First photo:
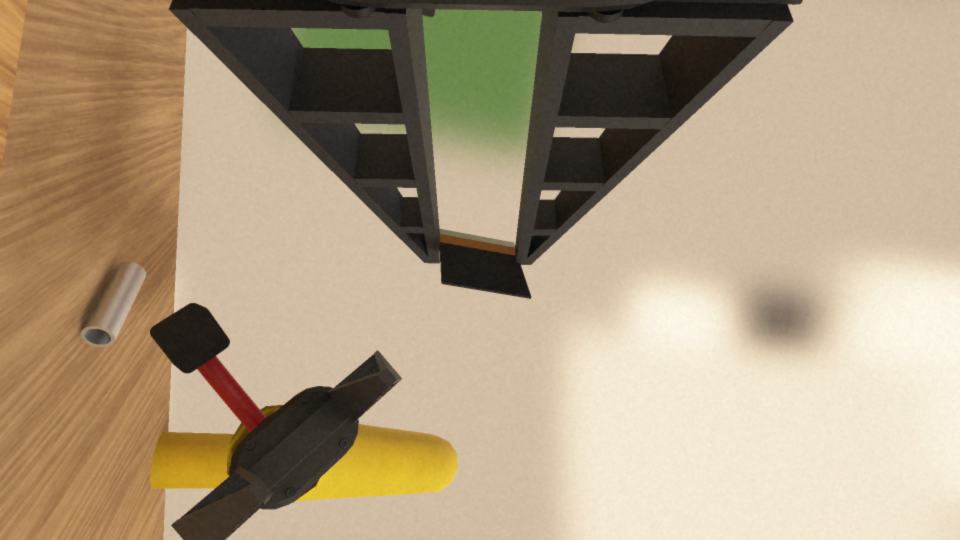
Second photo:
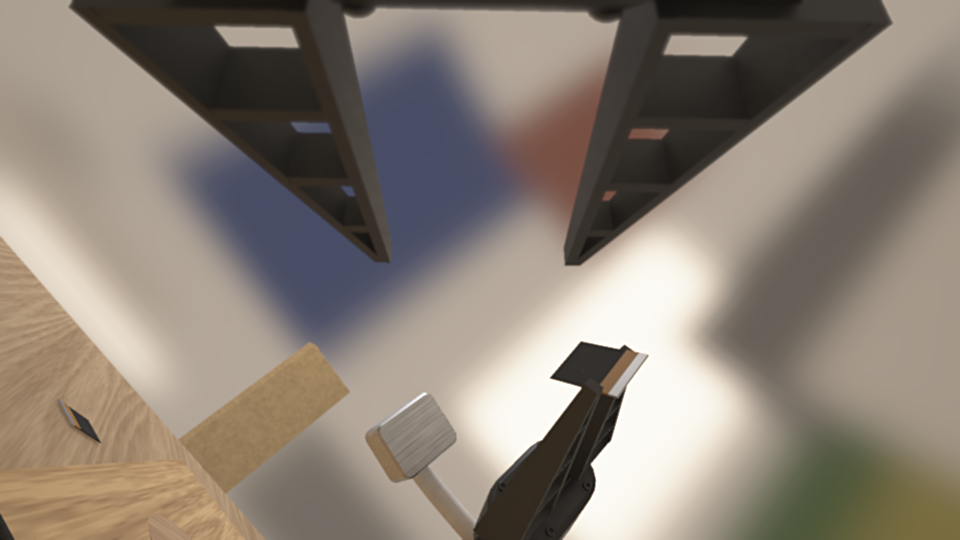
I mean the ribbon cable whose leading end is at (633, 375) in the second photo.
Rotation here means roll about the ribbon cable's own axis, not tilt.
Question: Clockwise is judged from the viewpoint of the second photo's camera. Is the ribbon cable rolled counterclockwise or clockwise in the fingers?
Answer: Counterclockwise
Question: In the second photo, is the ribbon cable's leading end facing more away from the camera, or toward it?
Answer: Toward
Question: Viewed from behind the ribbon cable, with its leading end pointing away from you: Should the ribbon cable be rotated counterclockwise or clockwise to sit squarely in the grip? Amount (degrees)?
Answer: 12° counterclockwise
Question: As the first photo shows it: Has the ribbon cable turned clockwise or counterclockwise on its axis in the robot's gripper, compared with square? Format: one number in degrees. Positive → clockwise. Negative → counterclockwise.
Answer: 12
